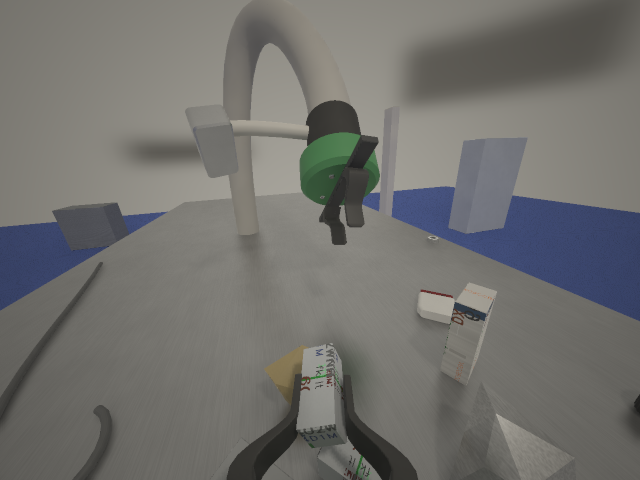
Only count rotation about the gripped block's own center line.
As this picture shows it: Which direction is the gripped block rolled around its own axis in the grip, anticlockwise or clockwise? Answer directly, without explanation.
anticlockwise
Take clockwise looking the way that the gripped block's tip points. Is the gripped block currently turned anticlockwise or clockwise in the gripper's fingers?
anticlockwise
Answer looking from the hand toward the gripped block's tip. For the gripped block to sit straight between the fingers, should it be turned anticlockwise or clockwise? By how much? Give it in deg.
clockwise, 20°
